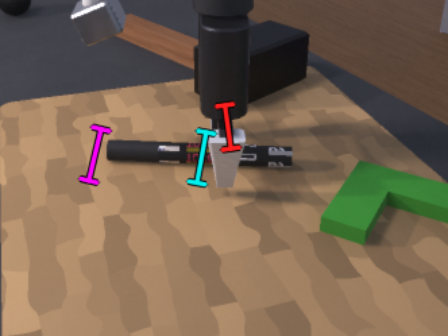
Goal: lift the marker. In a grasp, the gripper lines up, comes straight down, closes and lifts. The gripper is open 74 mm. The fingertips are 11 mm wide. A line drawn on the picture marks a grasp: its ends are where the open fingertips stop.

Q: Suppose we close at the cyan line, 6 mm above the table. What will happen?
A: It's held firmly, and lifts cleanly.
